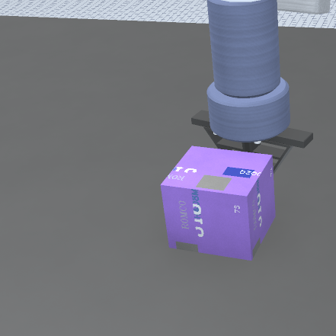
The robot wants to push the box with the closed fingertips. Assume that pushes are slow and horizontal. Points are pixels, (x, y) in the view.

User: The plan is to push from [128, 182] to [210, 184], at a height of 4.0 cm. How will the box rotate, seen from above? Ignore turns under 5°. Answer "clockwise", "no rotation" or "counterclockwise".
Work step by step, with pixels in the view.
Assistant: In the view, it goes mostly right.
The center of mass is at [220, 201]. Projected to the push's height, it's at [219, 185].
The push's line passes through the center of mass.
Pushing right, through the center of mass, slides it with almost no turn.
Answer: no rotation
